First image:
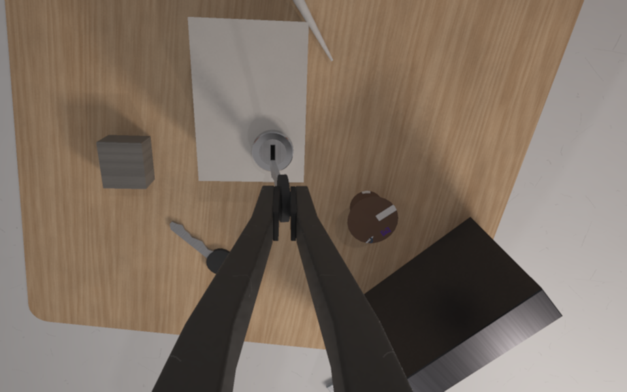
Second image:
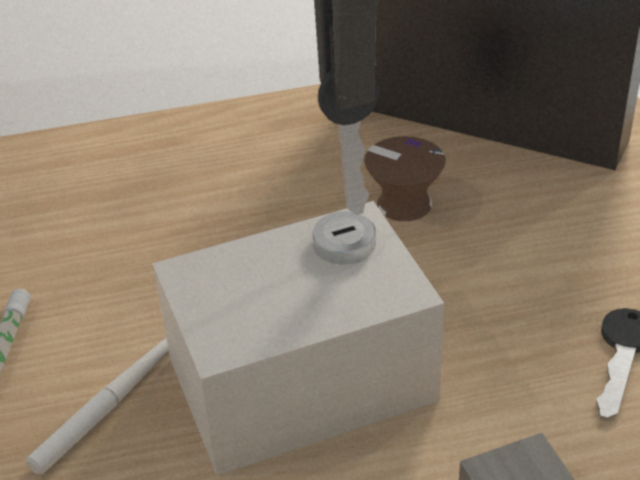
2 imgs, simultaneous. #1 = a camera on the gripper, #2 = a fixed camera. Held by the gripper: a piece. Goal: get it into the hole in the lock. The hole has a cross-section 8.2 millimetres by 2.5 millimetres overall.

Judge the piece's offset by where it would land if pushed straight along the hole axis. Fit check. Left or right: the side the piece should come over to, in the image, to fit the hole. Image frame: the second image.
Left
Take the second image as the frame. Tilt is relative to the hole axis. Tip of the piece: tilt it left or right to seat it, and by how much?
Left by 3.0°
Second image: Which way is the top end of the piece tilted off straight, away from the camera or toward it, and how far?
Away from the camera, 6.8 degrees
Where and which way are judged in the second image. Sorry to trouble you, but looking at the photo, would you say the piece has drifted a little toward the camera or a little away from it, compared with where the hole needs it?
away
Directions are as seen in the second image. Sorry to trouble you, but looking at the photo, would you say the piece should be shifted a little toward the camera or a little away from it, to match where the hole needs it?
toward
